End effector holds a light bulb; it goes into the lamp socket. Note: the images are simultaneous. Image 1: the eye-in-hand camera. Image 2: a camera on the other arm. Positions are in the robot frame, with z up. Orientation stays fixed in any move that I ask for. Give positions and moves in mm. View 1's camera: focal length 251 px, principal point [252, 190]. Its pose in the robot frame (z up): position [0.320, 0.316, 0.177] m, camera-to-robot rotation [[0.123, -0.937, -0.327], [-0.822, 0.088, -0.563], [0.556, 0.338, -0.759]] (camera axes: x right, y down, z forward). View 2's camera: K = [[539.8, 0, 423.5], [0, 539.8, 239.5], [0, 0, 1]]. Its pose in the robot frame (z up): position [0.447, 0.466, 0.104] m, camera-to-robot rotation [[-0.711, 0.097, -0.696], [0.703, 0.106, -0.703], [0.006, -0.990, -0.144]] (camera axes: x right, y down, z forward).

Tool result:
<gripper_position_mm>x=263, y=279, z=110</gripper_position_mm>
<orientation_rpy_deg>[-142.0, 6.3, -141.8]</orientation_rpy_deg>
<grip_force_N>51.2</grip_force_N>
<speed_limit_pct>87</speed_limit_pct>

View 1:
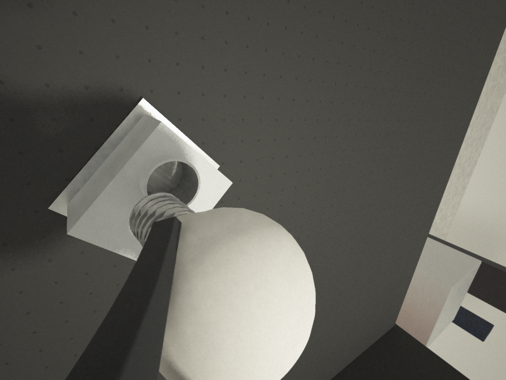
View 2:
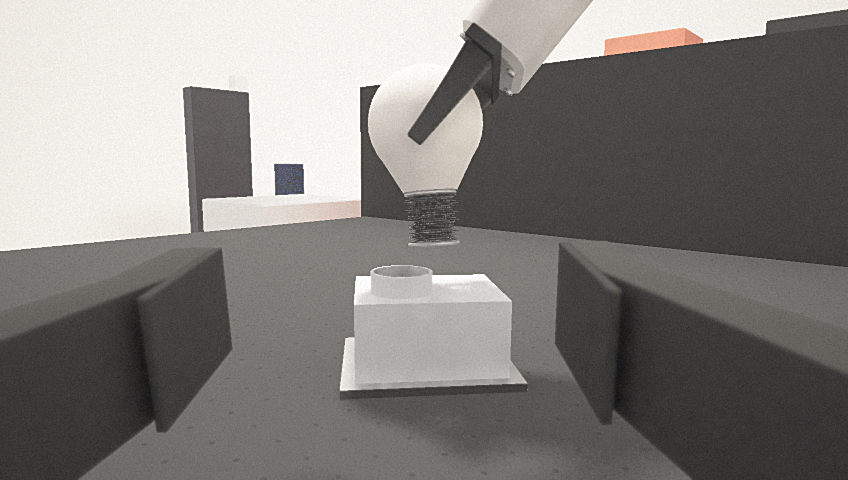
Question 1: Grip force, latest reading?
51.2 N
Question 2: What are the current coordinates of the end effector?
x=263, y=279, z=110
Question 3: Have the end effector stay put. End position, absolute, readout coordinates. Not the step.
x=263, y=279, z=110
